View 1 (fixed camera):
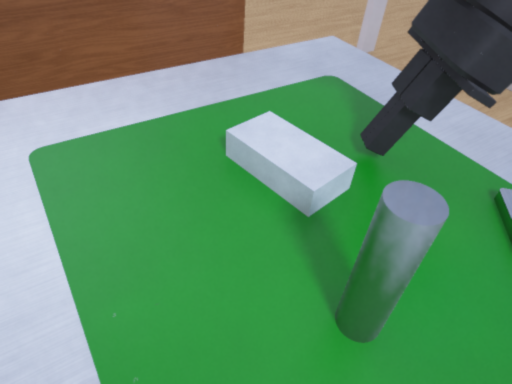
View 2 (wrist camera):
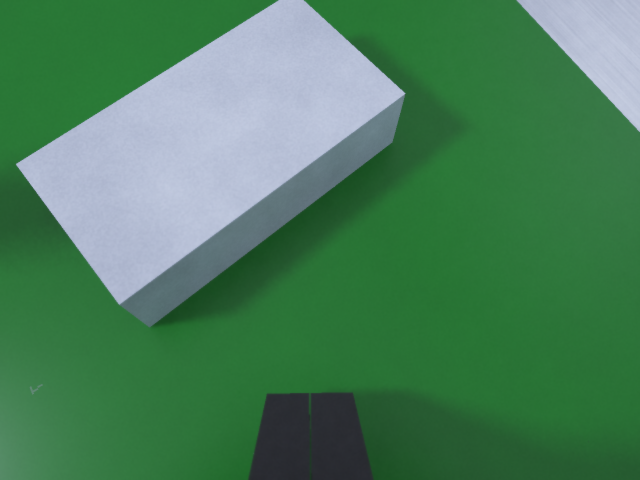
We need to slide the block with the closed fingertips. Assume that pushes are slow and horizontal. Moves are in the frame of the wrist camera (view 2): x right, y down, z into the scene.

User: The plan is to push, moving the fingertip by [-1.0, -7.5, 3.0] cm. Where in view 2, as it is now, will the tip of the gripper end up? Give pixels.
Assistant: [281, 154]

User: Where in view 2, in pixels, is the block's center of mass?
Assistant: [224, 152]

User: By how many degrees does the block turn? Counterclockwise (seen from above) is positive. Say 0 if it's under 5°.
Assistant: 22

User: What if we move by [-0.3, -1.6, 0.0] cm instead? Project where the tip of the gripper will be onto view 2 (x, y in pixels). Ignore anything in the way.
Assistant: [297, 364]
